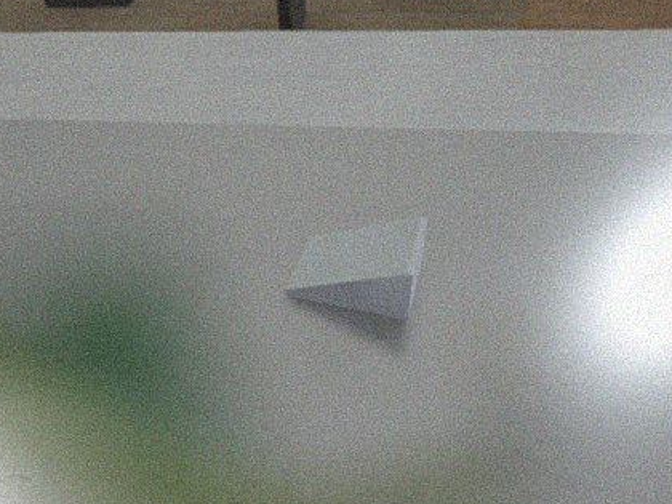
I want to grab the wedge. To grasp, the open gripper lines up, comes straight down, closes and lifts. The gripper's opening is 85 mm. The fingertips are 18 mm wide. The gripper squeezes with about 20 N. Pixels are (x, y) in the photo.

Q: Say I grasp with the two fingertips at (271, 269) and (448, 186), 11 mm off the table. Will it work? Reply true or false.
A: false
